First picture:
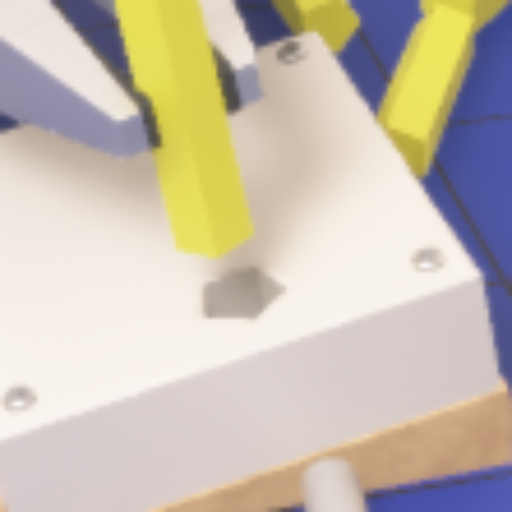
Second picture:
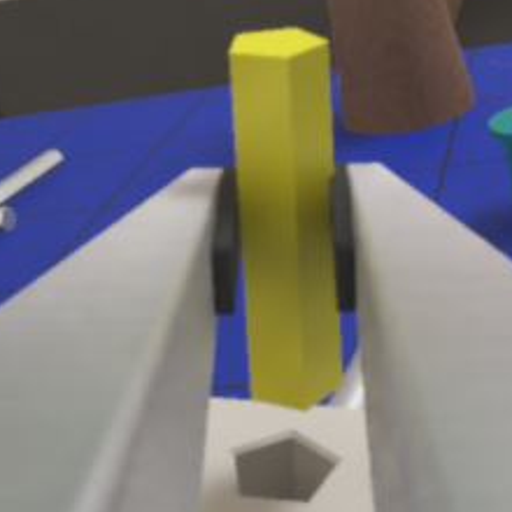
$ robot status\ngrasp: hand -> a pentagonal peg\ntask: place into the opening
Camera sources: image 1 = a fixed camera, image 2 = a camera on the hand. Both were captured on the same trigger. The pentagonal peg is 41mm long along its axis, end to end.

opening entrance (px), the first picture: (240, 291)
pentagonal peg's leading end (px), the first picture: (214, 235)
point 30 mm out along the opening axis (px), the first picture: (197, 108)
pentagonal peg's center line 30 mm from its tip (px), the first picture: (169, 46)
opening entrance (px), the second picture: (281, 466)
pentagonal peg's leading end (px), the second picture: (293, 384)
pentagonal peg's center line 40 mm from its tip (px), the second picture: (275, 48)
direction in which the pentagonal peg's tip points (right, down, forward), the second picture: [0.06, 0.97, 0.24]
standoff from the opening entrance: 10.5 mm
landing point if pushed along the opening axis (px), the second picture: (297, 464)
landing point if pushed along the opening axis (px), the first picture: (229, 298)

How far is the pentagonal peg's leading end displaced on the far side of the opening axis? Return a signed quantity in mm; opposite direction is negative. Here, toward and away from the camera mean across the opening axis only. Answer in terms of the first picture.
-0.9

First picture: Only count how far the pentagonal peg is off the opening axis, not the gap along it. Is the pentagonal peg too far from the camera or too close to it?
Too close to the camera, by 0.9 mm.

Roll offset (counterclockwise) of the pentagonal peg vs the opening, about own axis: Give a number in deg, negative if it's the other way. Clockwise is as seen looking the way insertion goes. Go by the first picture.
-12.4

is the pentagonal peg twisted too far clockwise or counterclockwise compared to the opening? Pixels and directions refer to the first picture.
clockwise

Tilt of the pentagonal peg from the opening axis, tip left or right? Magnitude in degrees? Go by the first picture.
right, 0.2°

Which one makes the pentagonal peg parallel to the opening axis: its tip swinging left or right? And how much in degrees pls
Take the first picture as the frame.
left, 0.2°
